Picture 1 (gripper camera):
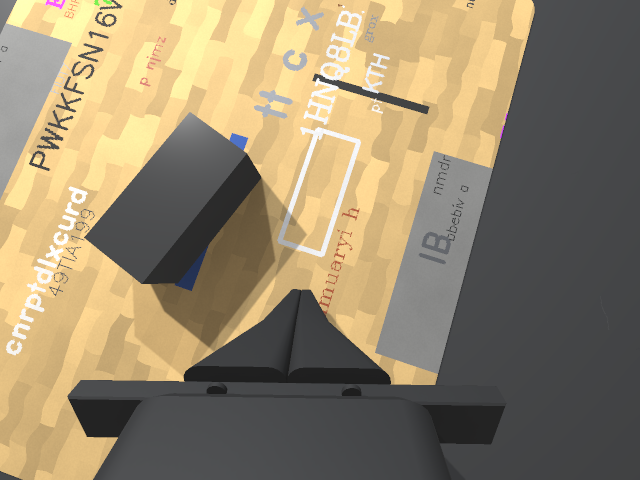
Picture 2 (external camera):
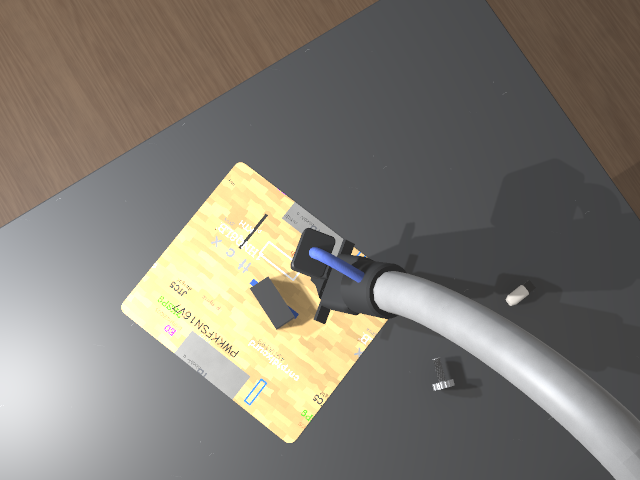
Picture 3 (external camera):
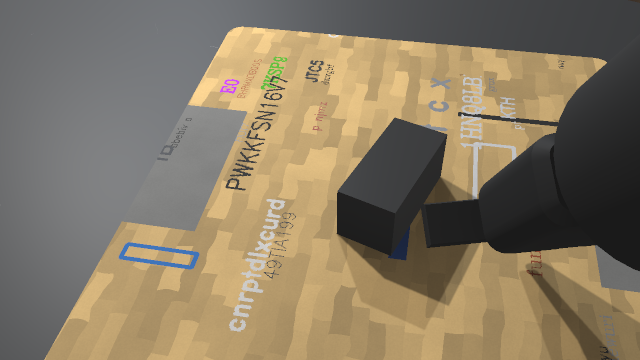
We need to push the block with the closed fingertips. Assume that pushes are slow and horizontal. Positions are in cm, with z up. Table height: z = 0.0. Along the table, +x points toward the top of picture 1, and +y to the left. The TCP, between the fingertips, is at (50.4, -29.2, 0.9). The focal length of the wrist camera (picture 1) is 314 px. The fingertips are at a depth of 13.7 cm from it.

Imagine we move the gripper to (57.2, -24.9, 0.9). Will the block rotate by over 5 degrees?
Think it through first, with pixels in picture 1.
The push goes from (301, 292) to (210, 145).
In picture 1, it goes mostly up.
The center of mass is at (183, 204). Projected to the push's height, it's at (188, 206).
The push's line passes right of the center of mass.
Pushing up, right of the center of mass, turns it counterclockwise.
Answer: Yes
